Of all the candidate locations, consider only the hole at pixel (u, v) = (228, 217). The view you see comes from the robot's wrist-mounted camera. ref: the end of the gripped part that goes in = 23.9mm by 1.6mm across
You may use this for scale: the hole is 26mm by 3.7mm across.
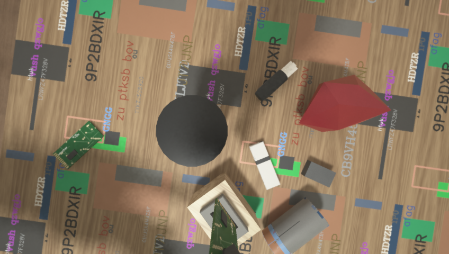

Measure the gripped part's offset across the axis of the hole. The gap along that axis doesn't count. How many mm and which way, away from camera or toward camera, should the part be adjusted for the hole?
25.6 mm away from the camera.

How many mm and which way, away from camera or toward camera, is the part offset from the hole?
25.6 mm toward the camera.

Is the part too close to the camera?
Yes.

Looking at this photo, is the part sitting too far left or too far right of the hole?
It's sitting too far left.
